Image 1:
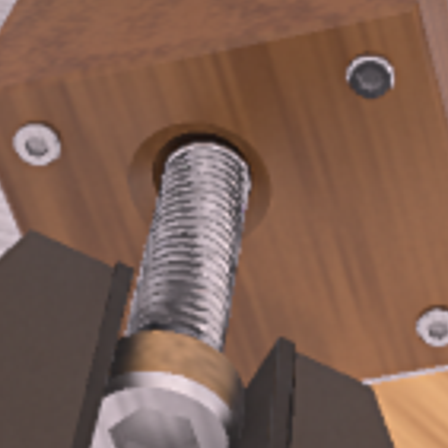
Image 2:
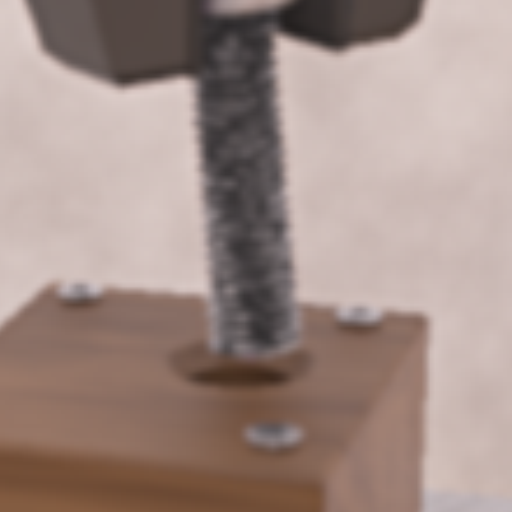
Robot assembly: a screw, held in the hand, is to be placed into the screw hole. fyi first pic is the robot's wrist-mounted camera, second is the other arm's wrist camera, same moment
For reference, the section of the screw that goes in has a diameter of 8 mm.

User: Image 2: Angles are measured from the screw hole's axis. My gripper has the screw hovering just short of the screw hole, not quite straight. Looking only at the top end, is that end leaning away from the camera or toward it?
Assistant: Away from the camera.

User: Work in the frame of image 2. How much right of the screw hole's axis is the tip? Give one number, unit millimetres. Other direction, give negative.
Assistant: 1

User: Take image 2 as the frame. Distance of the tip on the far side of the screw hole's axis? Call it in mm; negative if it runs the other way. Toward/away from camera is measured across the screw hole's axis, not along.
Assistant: -2

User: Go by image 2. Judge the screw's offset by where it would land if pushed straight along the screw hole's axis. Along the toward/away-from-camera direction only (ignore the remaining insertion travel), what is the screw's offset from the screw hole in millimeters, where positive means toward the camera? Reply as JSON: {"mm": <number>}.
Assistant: {"mm": 2}

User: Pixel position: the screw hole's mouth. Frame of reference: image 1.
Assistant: (199, 186)

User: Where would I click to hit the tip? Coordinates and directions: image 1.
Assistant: (207, 177)

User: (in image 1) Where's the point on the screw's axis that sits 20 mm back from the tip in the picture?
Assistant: (180, 315)

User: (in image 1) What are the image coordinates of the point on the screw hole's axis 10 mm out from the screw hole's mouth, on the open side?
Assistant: (184, 242)

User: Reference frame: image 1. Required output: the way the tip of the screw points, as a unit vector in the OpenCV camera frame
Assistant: [0.01, -0.62, 0.78]

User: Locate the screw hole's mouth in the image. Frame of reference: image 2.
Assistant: (240, 362)

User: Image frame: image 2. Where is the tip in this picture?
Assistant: (256, 346)

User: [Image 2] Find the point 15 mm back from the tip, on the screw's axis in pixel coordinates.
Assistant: (242, 175)

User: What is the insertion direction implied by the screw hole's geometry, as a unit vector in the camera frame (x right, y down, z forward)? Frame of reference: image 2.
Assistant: [0.03, 0.93, 0.38]

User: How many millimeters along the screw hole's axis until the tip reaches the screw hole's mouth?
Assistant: 2 mm

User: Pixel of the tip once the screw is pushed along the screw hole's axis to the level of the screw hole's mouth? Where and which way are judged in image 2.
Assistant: (256, 370)

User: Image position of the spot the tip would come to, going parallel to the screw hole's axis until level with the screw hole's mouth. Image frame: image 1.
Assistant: (210, 165)

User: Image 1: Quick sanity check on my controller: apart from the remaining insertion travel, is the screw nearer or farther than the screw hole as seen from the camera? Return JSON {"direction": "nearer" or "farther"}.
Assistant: {"direction": "nearer"}

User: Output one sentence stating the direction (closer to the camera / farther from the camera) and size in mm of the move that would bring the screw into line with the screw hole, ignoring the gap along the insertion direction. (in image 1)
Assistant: Move it 2 mm farther from the camera.
